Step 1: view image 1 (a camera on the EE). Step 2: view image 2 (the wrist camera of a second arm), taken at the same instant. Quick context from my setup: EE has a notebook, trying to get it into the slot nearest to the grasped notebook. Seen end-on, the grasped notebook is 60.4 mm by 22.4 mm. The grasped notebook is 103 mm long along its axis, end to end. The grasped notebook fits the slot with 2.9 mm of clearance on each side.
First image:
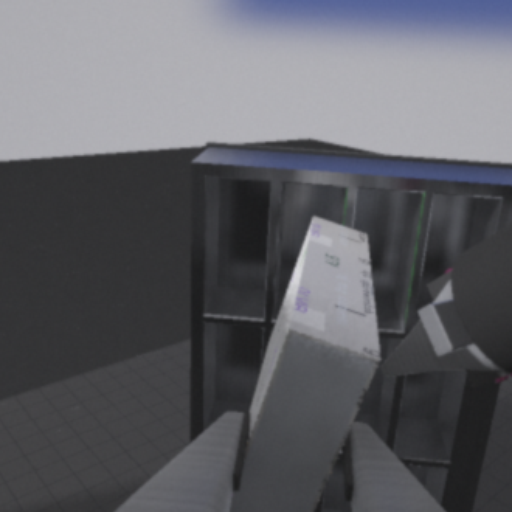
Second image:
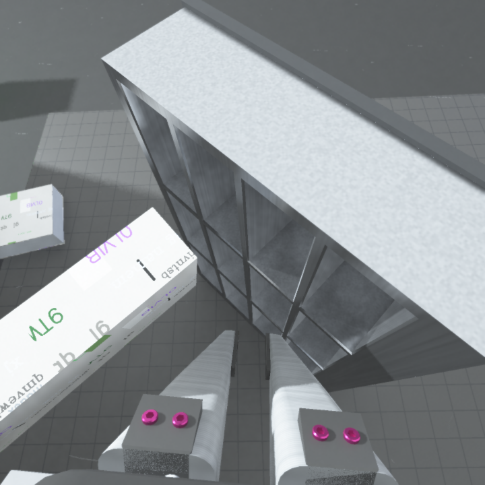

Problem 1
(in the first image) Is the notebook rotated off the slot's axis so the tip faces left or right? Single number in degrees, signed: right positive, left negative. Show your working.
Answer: Tip at (315, 291)
50 mm back along its center line: (308, 346)
If it were straight, that would be at (313, 348)
The difference has a component of 5.8 px left
At about 2.98 px/mm, that's 5.8 / 2.98 = 1.9 mm
Its tail end leans asin(1.9 / 50) = 2° that way, so its tip points right
Answer: +2
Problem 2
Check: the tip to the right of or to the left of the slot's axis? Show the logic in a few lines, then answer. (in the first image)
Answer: Tip at (315, 291), slot at (308, 257)
Gap along the axis ≈ 24.6 mm
Pushed straight in, it lands at (316, 270)
Its miss has a component of 8.9 px right
Scale that way ≈ 2.2 px/mm
Offset = 8.9 / 2.2 = 4.0 mm
Answer: Right
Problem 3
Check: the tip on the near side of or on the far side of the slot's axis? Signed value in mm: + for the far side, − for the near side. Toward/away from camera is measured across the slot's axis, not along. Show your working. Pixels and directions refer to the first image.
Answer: The first image: tip at (315, 291), slot at (308, 257)
The second image: tip at (178, 253), slot at (213, 202)
Let g be the gap along the axis, d the offset away from the first image's camera, and s the offset to the right in the first image
s ≈ 4.0 mm
In the first image it looks 13.9 mm out along the axis: 0.33 g + 0.94 d - 0.02 s = 13.9
In the second image it looks 24.5 mm out along the axis: 0.96 g + 0.25 d - 0.15 s = 24.5
Solving: g = 24.5 mm, d = 6.3 mm
Answer: +6.3
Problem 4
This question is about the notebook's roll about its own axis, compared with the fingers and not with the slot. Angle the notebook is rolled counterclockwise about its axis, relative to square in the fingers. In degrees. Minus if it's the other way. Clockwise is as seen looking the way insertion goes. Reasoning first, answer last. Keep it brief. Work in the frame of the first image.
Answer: Across its tip, its midline runs from (290, 282) to (341, 299)
Square in the fingers, that would run from (289, 288) to (342, 293)
So it's rolled about 14° clockwise
Answer: -14
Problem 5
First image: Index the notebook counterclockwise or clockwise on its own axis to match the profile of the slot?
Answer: Counterclockwise
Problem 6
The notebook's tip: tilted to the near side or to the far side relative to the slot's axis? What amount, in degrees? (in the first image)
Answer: 1° to the far side
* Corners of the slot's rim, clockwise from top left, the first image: (281, 182), (346, 187), (332, 325), (273, 320)
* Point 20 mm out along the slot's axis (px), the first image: (307, 272)
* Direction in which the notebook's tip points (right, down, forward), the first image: [0.11, -0.33, 0.94]
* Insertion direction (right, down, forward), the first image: [0.07, -0.34, 0.94]
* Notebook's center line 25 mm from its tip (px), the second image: (128, 294)
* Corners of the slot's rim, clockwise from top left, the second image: (174, 126), (232, 172), (241, 255), (202, 220)
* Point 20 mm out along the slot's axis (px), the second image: (177, 233)
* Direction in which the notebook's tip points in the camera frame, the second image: [0.73, -0.62, 0.28]
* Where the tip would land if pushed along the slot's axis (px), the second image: (222, 215)
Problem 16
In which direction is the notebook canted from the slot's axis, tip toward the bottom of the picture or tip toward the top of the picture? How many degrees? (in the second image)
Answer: 2° down
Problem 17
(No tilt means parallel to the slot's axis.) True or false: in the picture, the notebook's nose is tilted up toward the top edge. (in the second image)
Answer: False
